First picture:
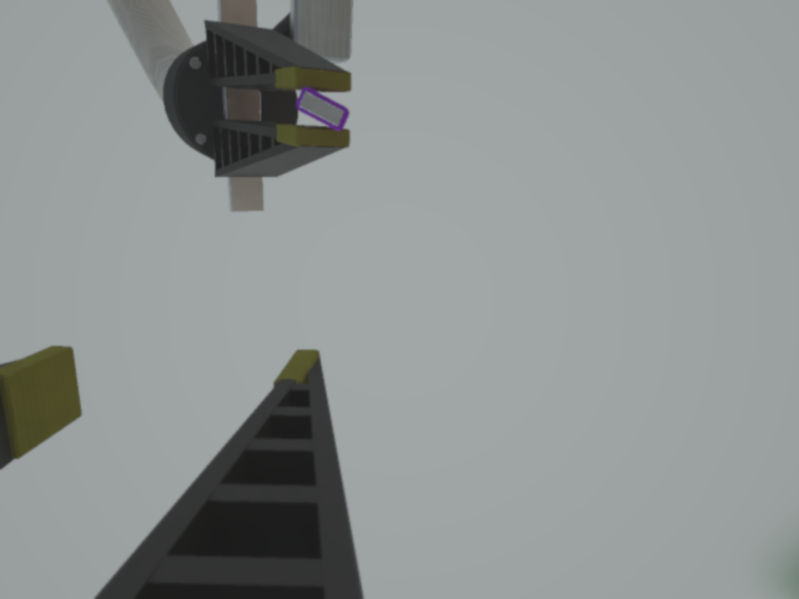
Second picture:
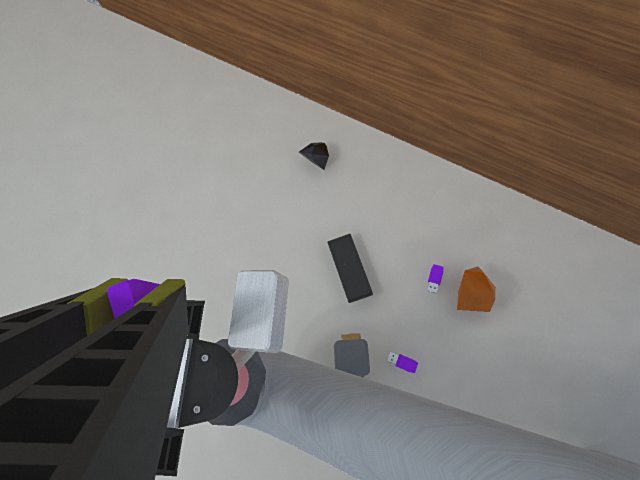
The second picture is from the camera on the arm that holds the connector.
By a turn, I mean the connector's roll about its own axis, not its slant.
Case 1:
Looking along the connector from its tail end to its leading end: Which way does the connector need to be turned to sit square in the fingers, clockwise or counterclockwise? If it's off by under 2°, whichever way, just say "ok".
Clockwise
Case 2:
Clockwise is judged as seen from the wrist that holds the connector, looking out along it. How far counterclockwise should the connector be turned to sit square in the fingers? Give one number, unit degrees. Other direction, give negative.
-23
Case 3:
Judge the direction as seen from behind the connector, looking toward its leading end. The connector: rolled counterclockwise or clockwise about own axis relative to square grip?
Counterclockwise
